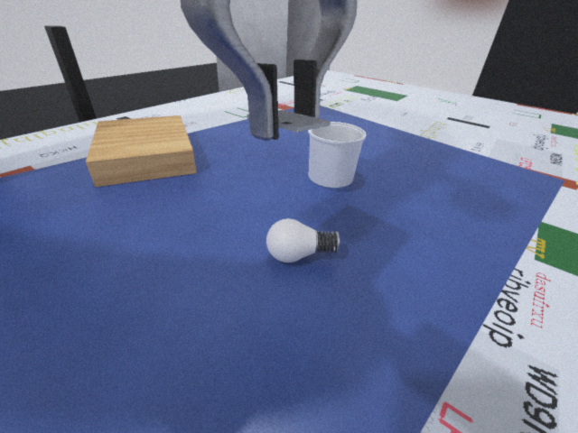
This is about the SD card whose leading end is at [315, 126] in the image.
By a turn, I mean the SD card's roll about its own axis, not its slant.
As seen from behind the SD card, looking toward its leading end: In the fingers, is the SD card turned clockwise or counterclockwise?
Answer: counterclockwise
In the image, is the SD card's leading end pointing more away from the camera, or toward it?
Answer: toward
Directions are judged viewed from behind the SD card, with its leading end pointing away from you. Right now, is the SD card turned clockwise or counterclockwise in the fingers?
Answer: counterclockwise
